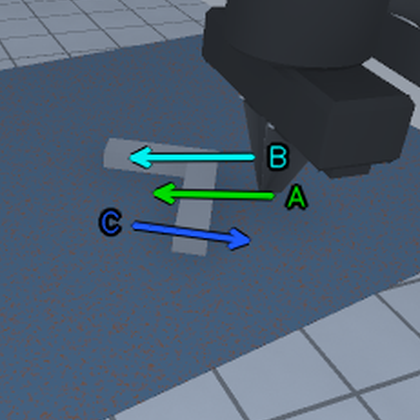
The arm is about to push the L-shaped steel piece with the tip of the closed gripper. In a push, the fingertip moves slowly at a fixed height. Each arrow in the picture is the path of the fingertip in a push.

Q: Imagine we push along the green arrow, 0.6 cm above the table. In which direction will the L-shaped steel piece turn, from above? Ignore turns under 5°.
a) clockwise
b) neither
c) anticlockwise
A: a
